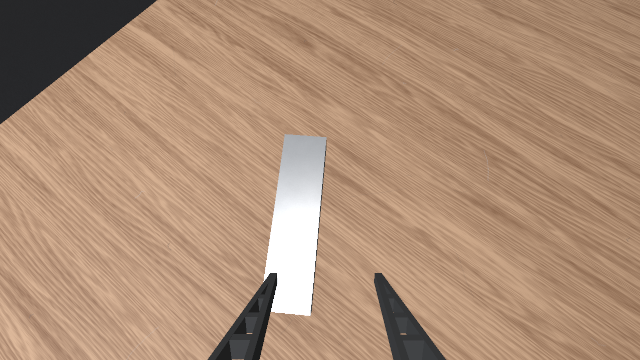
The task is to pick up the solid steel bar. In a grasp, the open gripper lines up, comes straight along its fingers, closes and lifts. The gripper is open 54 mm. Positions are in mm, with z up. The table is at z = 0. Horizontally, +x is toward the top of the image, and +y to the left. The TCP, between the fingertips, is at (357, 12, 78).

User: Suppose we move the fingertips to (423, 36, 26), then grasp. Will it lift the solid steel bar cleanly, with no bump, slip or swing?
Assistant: No

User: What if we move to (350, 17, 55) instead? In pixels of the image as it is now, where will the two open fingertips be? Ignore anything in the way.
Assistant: (275, 289) and (361, 289)

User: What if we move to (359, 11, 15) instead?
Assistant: (292, 274) and (362, 274)
